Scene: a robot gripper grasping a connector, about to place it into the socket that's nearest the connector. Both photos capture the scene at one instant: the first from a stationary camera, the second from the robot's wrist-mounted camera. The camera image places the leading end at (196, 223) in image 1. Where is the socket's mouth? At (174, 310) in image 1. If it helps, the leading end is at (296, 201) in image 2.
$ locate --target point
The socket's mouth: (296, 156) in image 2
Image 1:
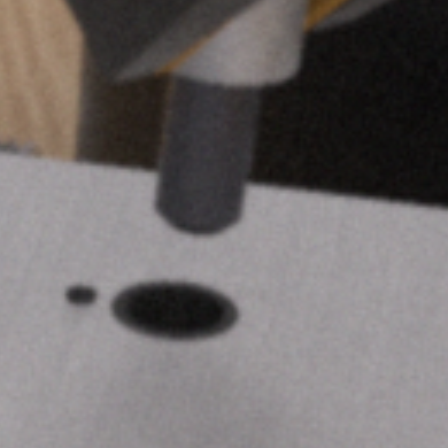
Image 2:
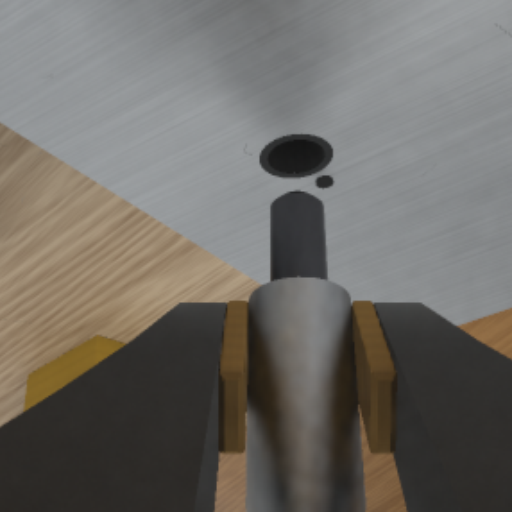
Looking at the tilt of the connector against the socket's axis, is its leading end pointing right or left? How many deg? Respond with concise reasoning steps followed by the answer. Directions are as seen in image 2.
Leading end at (296, 201)
20 mm back along its center line: (302, 399)
If it were straight, that would be at (320, 399)
The difference has a component of 18.0 px left
At about 11.68 px/mm, that's 18.0 / 11.68 = 1.5 mm
Its rear end leans asin(1.5 / 20) = 4° that way, so its leading end points right
Final answer: 4° right

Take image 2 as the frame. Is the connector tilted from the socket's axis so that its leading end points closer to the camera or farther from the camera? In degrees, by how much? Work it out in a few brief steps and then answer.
Leading end at (296, 201)
20 mm back along its center line: (302, 399)
If it were straight, that would be at (320, 399)
The difference has a component of 1.1 px closer to the camera
At about 4.2 px/mm, that's 1.1 / 4.2 = 0.3 mm
Its rear end leans asin(0.3 / 20) = 1° that way, so its leading end points farther from the camera
Final answer: 1° farther
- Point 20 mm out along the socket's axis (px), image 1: (197, 11)
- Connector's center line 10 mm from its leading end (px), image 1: (217, 70)
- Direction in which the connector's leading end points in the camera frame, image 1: [-0.13, 0.90, 0.41]
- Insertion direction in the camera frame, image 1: [-0.08, 0.88, 0.46]
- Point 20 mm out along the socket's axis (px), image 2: (318, 334)
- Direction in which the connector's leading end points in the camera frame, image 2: [0.00, -0.75, 0.66]
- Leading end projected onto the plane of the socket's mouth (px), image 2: (290, 153)
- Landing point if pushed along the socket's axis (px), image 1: (189, 311)

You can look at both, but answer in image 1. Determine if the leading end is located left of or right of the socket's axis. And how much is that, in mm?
0.9 mm right

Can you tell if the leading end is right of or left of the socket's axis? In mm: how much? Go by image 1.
0.9 mm right
